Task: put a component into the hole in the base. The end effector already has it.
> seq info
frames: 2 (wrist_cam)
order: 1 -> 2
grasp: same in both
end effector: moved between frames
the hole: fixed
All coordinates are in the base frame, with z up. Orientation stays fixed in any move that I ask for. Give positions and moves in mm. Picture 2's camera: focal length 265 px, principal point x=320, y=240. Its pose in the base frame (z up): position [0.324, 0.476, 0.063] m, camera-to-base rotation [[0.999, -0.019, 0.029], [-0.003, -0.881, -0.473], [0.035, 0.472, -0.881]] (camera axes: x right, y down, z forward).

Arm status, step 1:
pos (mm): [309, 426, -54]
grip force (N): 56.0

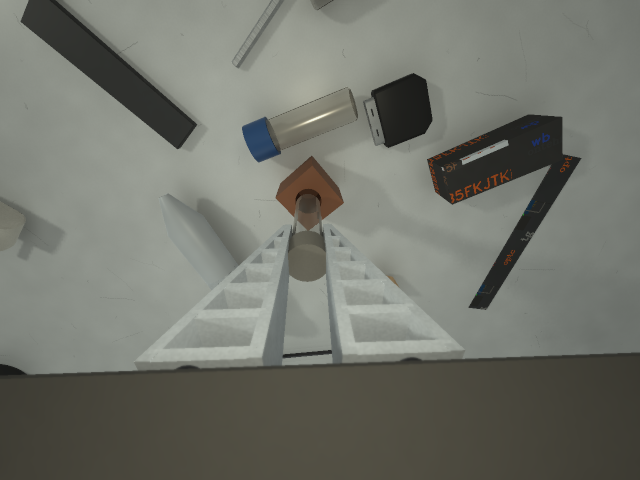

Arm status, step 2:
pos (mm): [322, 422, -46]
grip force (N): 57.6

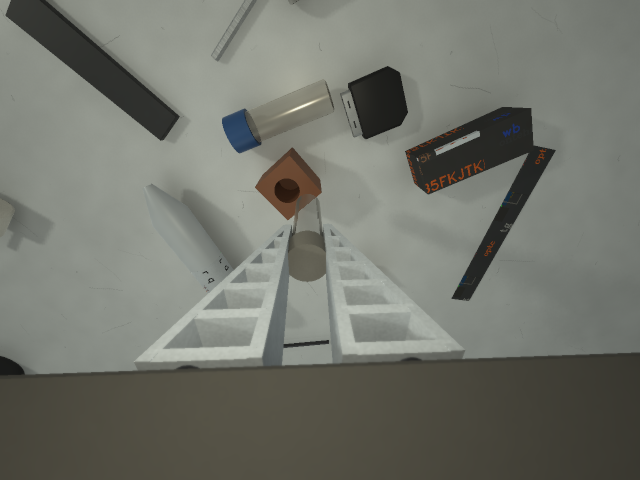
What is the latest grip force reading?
57.6 N
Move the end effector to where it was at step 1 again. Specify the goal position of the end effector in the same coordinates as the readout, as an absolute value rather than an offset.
[309, 426, -54]
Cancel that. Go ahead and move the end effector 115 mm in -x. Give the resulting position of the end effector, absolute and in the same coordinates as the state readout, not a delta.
[207, 422, -46]
